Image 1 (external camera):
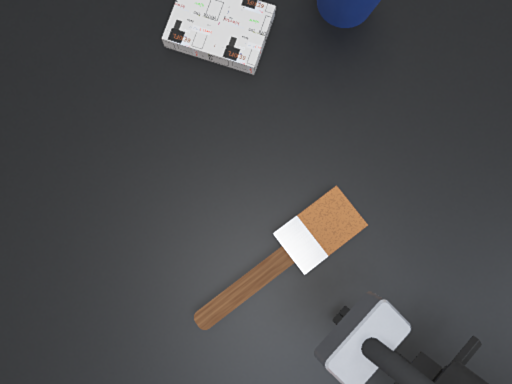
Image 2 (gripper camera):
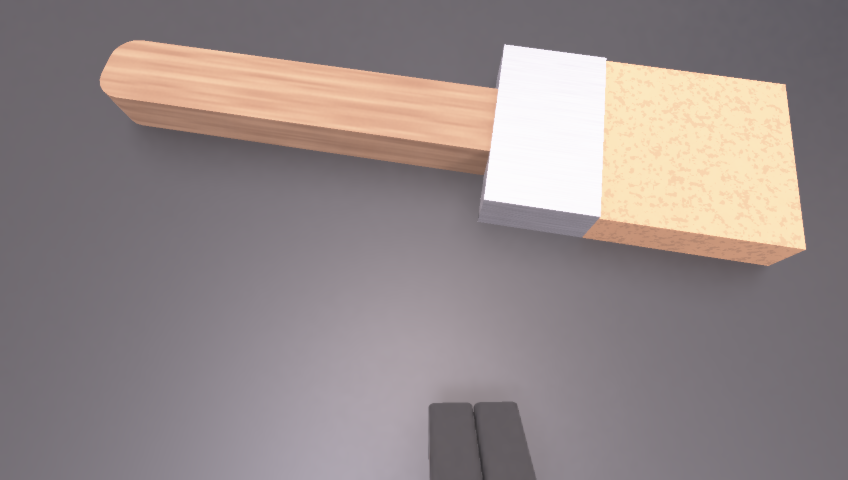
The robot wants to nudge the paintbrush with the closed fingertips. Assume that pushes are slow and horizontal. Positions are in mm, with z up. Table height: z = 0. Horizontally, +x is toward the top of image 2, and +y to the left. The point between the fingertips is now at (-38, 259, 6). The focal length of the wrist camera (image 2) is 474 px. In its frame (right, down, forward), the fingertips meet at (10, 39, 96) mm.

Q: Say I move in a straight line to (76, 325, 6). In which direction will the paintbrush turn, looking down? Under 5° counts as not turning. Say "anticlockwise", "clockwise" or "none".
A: clockwise

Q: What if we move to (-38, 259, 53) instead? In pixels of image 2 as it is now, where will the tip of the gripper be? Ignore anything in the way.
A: (513, 443)
